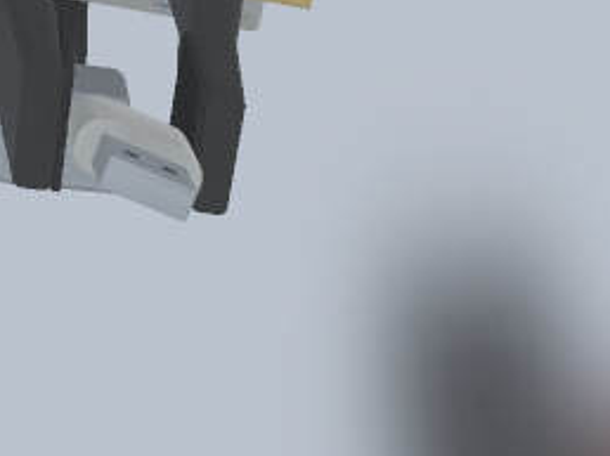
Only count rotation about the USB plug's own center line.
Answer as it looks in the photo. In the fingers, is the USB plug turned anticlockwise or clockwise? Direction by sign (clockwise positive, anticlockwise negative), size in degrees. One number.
15
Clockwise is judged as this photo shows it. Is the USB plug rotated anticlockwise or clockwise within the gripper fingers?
clockwise
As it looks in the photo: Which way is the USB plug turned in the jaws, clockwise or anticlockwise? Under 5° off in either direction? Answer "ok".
clockwise
